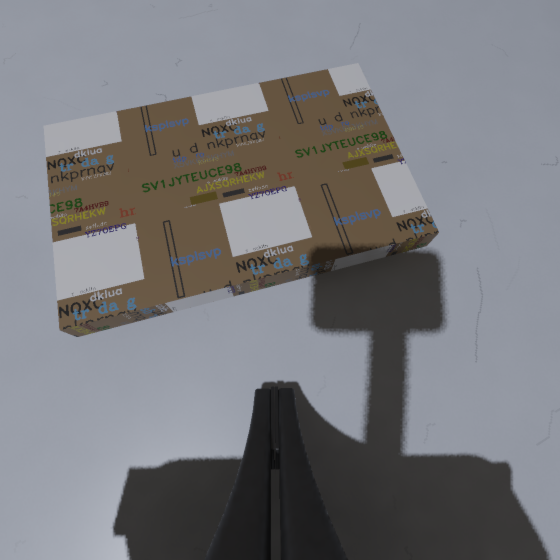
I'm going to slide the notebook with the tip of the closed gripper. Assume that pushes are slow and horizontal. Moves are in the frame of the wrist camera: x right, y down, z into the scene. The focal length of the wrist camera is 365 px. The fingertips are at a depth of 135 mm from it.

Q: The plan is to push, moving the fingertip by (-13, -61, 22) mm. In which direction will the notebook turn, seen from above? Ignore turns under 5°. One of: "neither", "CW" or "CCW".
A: neither

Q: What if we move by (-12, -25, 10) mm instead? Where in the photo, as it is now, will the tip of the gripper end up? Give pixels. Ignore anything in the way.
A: (245, 325)
